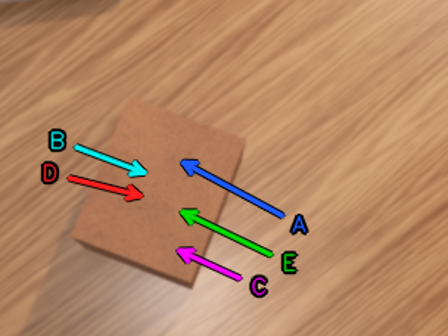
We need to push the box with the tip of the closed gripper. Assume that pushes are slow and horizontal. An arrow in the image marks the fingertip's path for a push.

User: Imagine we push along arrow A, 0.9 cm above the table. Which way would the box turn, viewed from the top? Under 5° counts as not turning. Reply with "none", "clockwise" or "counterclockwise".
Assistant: counterclockwise
